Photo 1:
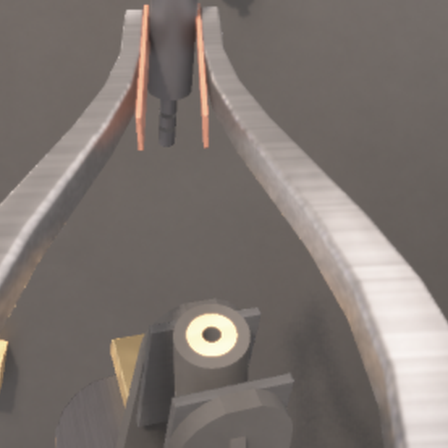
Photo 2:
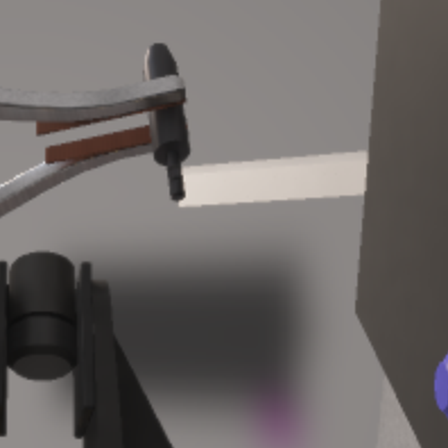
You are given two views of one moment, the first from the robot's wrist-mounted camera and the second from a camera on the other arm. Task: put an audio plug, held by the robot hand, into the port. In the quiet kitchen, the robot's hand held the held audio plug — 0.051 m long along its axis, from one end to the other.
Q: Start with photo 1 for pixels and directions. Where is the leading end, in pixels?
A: (166, 143)
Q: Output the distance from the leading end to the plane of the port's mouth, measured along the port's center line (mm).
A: 21.5
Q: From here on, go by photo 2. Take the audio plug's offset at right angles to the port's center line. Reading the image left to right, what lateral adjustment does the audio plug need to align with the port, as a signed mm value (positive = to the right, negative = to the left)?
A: -32.1 mm
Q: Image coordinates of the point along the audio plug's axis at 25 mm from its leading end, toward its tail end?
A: (167, 121)
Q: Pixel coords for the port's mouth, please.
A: (42, 271)
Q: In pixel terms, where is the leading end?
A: (178, 198)
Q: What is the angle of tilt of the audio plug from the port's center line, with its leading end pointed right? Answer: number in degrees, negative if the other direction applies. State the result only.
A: 0
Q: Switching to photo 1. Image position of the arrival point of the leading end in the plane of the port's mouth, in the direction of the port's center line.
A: (168, 220)
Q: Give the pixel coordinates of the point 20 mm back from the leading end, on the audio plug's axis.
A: (170, 62)
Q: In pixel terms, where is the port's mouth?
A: (211, 334)
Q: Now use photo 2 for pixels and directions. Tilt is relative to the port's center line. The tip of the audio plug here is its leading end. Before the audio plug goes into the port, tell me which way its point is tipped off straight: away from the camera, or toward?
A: Away
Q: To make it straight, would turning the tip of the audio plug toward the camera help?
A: Yes
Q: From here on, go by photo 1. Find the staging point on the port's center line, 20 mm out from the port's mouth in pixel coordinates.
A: (212, 258)
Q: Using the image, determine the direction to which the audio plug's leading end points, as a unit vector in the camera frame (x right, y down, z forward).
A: [-0.07, 0.86, 0.50]
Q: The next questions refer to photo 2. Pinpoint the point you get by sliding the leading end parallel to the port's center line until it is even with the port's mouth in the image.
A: (189, 271)
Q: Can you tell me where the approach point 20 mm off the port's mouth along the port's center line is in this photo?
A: (42, 204)
